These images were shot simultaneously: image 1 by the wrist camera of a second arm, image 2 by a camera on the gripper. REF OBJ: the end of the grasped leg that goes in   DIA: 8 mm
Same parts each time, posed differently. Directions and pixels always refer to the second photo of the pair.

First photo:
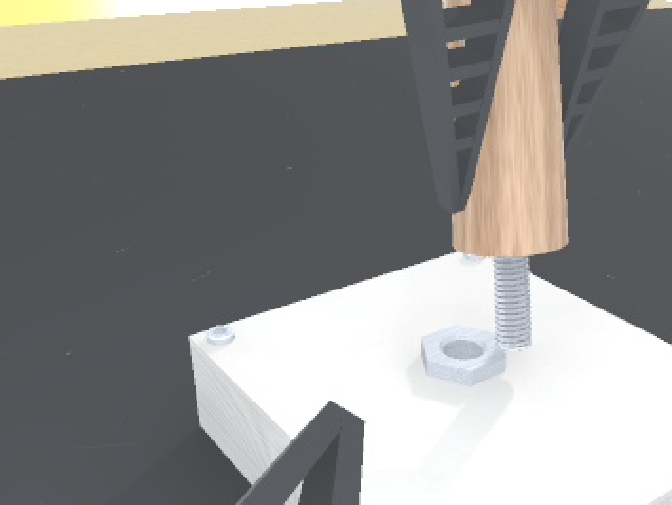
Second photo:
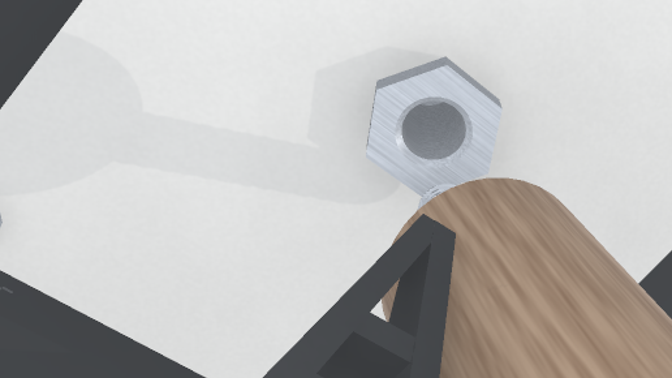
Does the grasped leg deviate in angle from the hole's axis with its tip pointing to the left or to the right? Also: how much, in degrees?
10 degrees left
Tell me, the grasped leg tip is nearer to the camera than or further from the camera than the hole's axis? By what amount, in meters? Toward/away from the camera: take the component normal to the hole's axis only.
0.0113 m further
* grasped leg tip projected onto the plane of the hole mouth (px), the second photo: (443, 204)
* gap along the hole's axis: 0.0014 m

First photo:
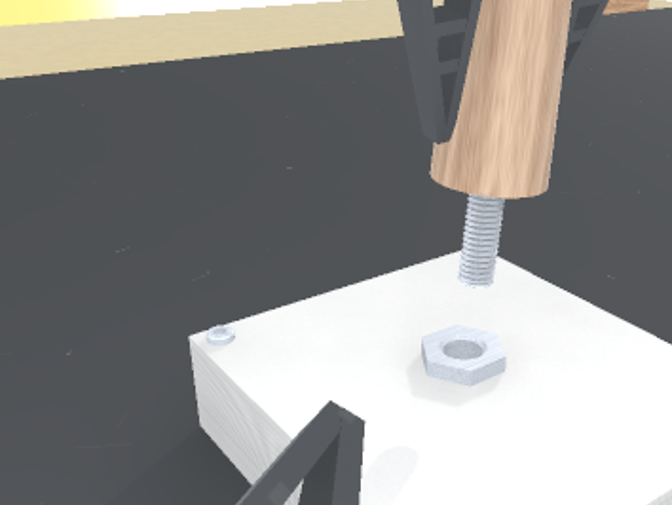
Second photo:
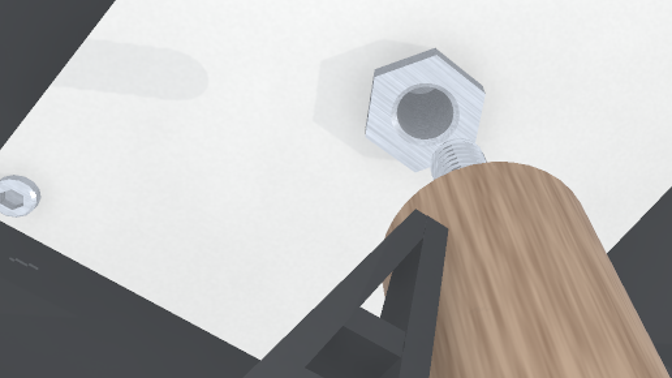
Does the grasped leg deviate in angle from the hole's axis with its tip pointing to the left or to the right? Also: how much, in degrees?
3 degrees left
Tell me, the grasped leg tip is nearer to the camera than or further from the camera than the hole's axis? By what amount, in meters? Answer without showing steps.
0.0021 m further
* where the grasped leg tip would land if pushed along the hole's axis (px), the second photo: (449, 123)
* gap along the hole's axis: 0.0148 m

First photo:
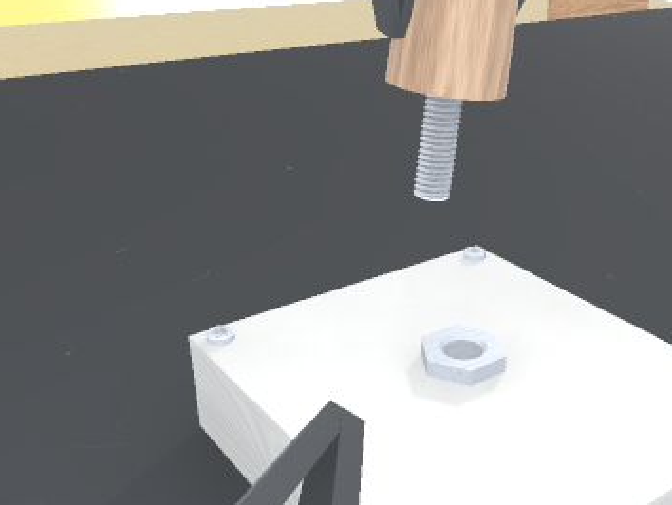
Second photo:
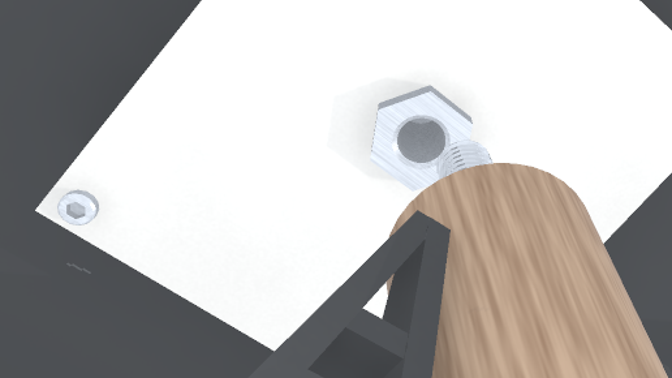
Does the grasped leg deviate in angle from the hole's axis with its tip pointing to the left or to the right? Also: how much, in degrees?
4 degrees left
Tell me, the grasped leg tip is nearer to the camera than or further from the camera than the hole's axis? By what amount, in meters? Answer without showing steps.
0.0088 m nearer
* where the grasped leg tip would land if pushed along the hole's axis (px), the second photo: (453, 94)
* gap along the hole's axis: 0.0329 m

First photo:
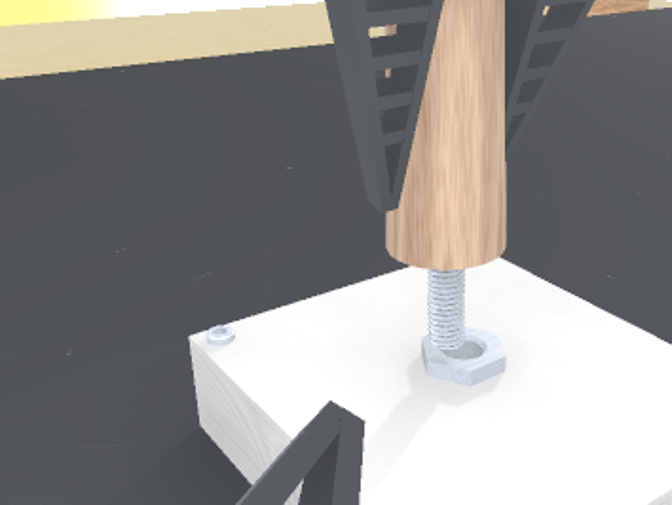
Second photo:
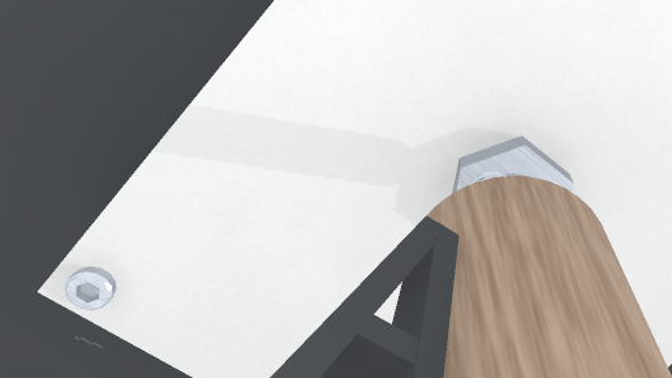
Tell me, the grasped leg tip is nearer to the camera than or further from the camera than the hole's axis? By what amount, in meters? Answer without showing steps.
0.0039 m nearer
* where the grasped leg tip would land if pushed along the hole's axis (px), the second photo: (489, 187)
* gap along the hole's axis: 0.0029 m
